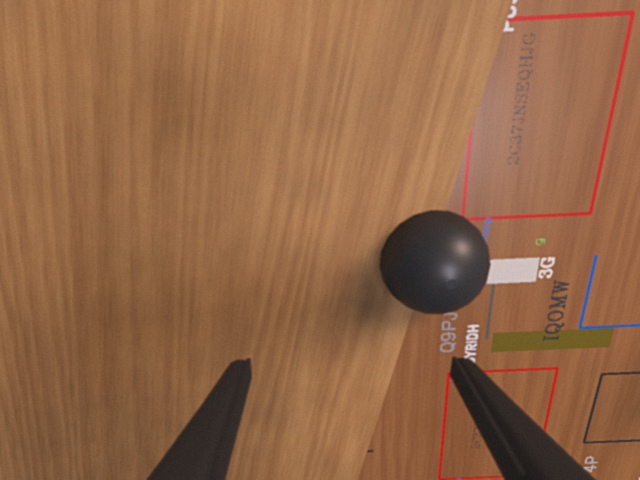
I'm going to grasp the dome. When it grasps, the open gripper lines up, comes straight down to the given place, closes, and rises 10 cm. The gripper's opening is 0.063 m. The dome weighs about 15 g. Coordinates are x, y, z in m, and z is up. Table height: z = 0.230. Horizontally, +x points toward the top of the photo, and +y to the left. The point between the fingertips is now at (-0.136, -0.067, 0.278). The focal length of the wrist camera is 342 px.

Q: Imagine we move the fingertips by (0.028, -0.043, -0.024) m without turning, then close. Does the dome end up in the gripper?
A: No.
